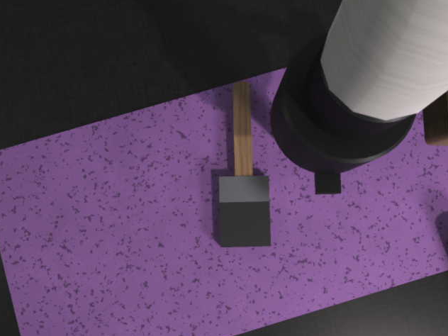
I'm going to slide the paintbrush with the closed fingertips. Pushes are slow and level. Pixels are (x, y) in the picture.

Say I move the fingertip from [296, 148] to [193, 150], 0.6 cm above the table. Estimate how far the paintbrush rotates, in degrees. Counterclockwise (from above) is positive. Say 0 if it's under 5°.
43
